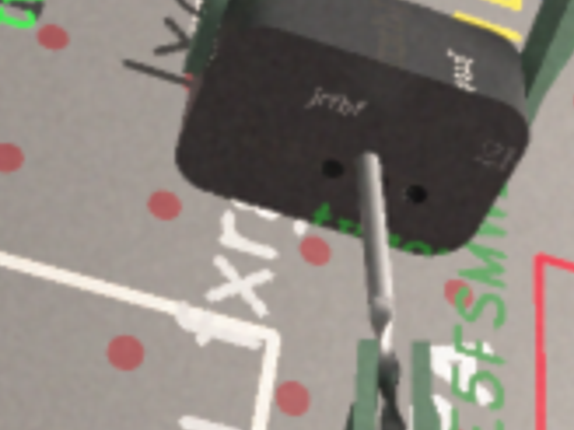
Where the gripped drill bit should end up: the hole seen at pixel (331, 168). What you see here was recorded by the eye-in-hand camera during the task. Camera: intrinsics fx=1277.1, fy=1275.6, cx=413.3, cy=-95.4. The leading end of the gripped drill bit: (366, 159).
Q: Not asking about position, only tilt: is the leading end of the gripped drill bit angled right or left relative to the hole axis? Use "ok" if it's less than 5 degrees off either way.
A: Left
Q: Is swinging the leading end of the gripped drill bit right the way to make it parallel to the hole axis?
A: Yes
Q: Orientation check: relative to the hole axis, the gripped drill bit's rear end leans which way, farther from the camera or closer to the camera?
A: Farther
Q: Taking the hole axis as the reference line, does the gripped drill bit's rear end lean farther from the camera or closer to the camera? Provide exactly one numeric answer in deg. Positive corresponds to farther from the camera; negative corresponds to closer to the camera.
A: 5
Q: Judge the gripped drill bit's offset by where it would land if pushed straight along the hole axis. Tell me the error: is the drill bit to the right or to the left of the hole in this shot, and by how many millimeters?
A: To the right, 5 millimeters
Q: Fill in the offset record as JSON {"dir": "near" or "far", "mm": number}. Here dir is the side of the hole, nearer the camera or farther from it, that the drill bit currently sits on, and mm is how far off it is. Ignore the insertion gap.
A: {"dir": "near", "mm": 7}
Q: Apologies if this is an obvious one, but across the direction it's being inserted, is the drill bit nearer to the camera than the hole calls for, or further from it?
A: nearer
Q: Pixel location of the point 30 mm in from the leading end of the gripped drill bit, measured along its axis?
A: (386, 357)
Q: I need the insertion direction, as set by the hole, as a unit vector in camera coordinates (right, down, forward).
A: [0.00, -0.51, 0.86]
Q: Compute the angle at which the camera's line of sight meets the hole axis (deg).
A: 43 degrees
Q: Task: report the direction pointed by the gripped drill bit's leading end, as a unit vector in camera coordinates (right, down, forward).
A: [-0.10, -0.59, 0.80]
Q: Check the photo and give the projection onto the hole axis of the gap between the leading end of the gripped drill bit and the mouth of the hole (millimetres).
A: 5 mm
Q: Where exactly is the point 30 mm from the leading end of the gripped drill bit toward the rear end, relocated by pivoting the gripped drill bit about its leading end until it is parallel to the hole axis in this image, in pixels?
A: (359, 341)
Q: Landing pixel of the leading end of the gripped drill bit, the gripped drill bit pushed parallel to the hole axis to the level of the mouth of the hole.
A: (367, 132)
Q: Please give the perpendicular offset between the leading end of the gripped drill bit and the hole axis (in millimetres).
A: 8 mm
